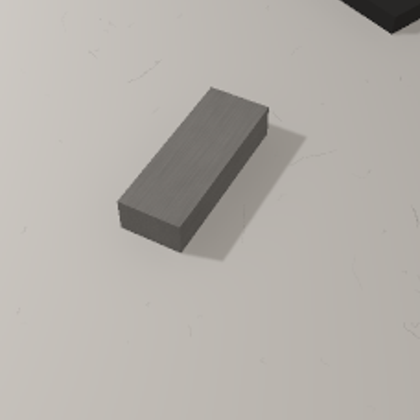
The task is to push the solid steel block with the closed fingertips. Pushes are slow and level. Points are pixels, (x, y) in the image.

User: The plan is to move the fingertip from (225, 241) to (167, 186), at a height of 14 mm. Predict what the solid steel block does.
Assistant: It slides, and turns clockwise by about 30° (seen from above).
